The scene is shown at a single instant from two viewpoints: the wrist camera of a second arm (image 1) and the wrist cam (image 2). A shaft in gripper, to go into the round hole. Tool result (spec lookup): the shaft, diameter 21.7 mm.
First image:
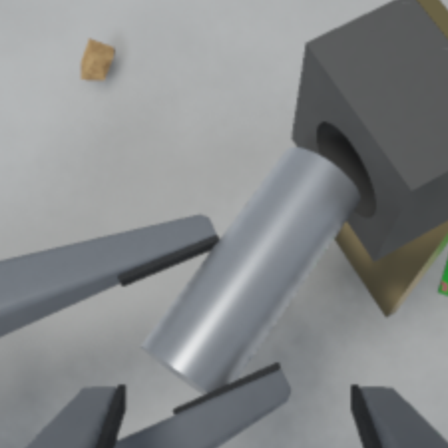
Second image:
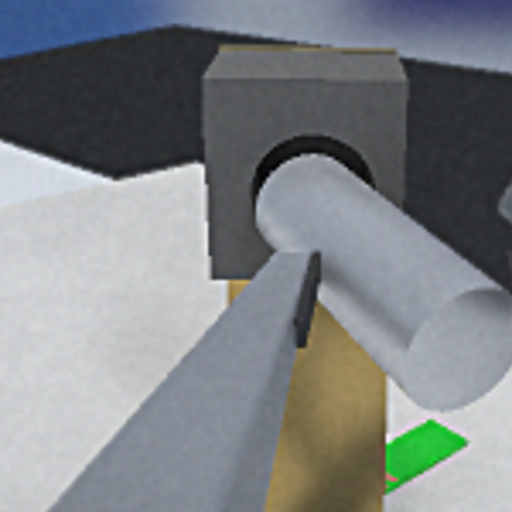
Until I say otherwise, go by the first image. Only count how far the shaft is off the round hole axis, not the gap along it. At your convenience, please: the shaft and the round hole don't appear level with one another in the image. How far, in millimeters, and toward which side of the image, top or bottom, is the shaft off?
Toward the top, 1.3 mm
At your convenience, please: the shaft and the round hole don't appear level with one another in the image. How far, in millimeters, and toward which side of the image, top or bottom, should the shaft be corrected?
Toward the bottom, 1.3 mm
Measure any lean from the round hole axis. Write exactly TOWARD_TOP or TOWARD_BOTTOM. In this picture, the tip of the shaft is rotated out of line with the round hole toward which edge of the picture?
TOWARD_TOP
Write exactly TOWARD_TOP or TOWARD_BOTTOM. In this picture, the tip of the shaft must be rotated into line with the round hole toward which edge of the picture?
TOWARD_BOTTOM
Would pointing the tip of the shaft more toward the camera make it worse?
No
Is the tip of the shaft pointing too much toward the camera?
No
